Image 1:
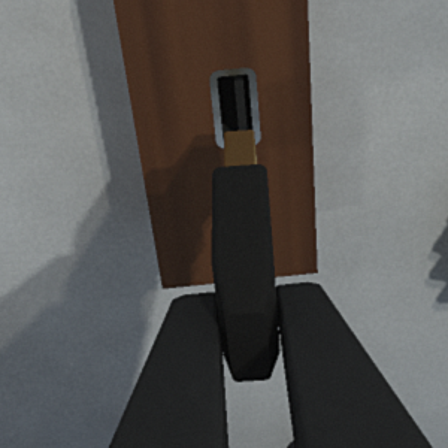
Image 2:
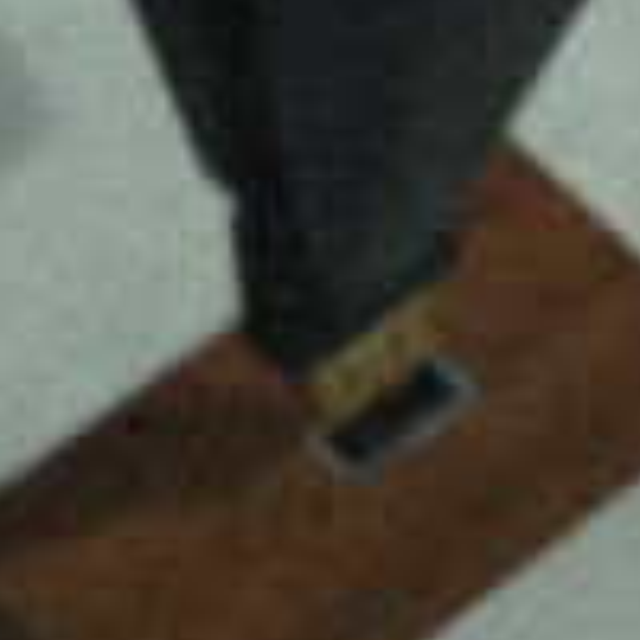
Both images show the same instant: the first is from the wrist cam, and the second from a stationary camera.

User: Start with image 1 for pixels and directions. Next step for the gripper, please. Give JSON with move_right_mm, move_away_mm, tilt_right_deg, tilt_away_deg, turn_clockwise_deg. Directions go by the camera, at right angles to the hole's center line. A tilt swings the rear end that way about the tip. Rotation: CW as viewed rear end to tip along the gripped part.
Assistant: {"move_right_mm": -0.1, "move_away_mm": -3.7, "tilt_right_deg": 3, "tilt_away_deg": -2, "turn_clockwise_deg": 0}
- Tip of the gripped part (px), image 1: (241, 161)
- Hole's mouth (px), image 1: (235, 109)
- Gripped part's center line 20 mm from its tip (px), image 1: (245, 256)
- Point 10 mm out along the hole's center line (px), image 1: (239, 144)
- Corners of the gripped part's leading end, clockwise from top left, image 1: (223, 131), (254, 128), (259, 190), (230, 192)
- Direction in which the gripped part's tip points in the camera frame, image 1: [-0.03, -0.55, 0.83]
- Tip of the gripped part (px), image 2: (360, 380)
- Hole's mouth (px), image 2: (390, 414)
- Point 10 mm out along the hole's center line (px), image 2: (392, 350)
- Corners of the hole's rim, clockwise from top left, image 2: (316, 436), (425, 357), (463, 393), (355, 473)
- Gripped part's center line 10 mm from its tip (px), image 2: (353, 313)
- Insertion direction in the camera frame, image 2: [-0.02, 0.57, 0.82]
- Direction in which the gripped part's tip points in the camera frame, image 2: [0.05, 0.58, 0.82]
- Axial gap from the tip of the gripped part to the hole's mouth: 9 mm
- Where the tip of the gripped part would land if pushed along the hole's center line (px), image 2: (359, 439)
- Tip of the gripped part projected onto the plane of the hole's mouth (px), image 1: (238, 128)
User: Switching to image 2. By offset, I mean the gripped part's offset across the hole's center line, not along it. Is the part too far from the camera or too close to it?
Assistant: Too close to the camera, by 3 mm.
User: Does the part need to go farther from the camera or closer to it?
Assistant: Farther from the camera, by 3 mm.
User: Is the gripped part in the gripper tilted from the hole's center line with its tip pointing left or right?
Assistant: Right
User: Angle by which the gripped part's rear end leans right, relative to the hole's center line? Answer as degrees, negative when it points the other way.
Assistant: -3.6
